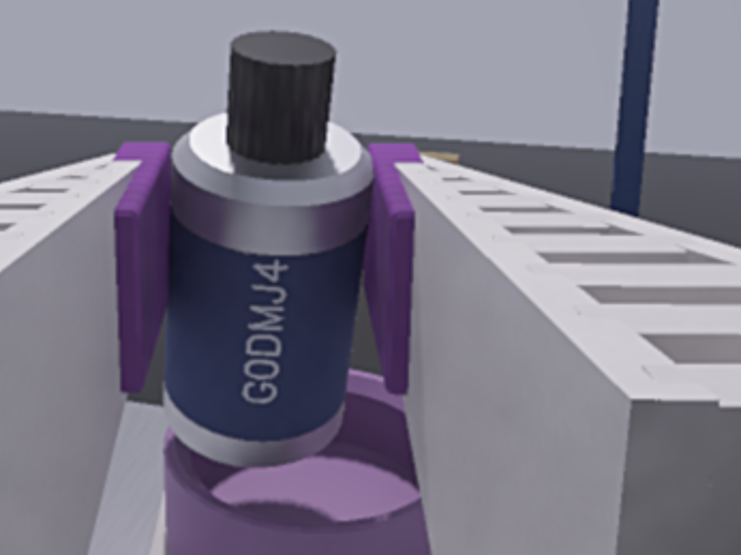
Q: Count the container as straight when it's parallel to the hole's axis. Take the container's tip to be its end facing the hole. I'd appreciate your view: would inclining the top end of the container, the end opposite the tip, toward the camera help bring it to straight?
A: No
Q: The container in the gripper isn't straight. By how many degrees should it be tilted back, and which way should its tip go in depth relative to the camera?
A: 10°, tip toward the camera
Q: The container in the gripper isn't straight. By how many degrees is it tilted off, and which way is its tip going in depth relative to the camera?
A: 10°, tip away from the camera
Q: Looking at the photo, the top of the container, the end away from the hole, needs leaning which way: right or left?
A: left
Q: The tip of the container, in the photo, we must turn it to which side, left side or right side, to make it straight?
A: right
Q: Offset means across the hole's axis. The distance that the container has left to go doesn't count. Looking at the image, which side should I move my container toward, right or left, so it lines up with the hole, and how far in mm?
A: Right, 8.4 mm
